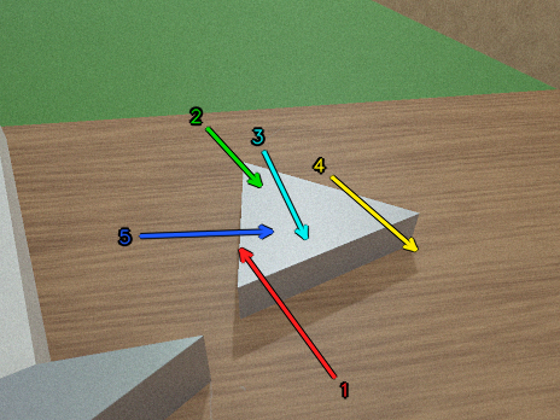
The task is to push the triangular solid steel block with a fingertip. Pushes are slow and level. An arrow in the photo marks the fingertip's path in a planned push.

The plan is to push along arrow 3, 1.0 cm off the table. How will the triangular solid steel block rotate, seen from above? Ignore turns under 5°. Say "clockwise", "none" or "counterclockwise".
counterclockwise
